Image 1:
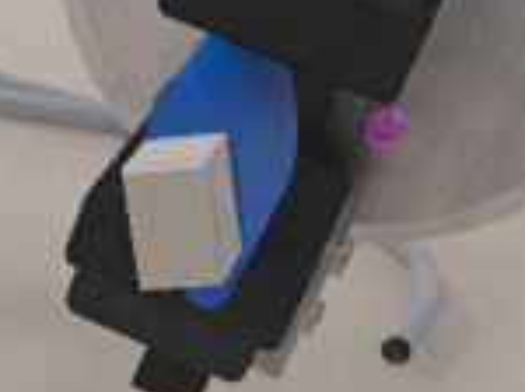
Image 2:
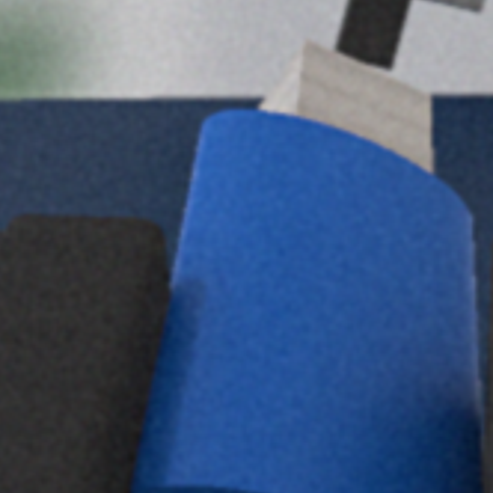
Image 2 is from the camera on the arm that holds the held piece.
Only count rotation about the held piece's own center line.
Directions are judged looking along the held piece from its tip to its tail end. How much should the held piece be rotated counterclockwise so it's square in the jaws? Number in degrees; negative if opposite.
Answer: -29
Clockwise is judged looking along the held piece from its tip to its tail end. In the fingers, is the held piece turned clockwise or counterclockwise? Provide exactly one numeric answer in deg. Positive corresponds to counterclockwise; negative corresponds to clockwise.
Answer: 29
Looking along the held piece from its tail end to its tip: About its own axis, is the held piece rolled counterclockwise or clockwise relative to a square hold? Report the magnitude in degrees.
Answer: clockwise, 29°
